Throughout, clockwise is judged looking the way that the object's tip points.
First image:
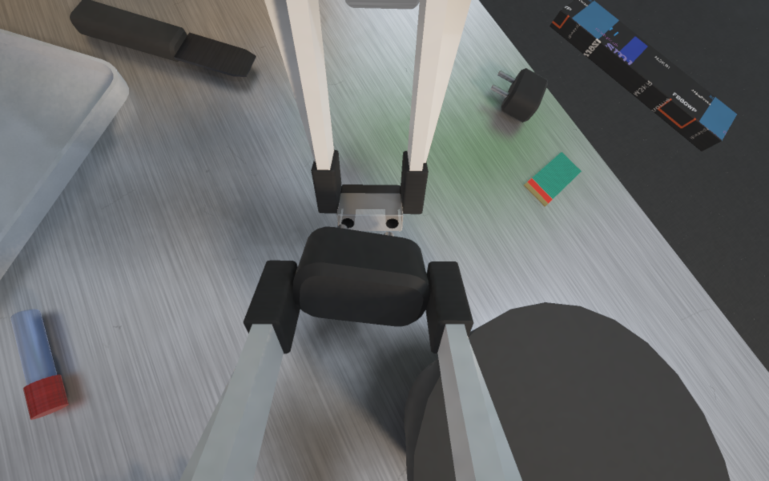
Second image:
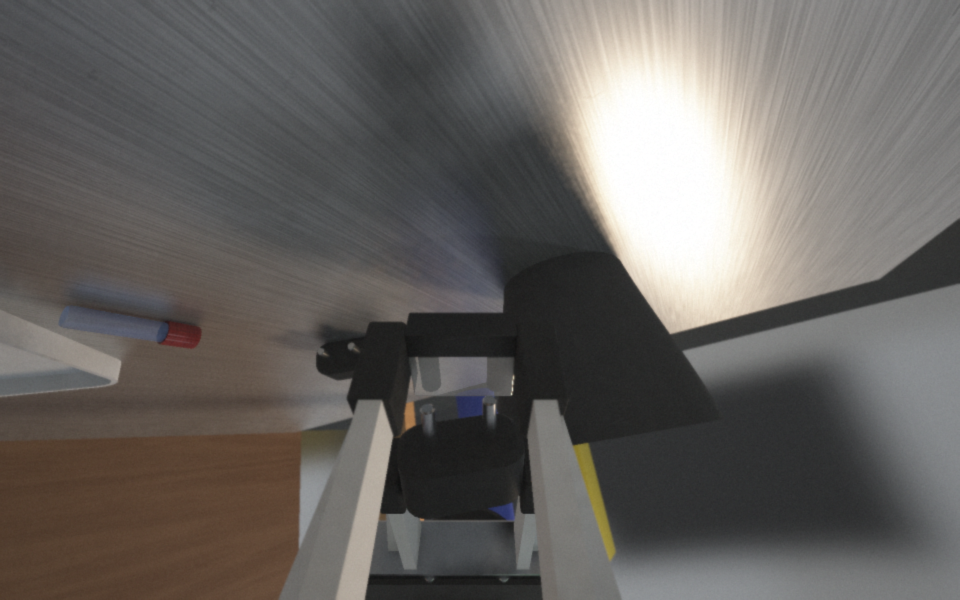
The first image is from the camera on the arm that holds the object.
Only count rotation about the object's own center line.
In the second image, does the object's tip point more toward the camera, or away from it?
toward
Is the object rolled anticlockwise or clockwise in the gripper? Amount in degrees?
clockwise, 10°
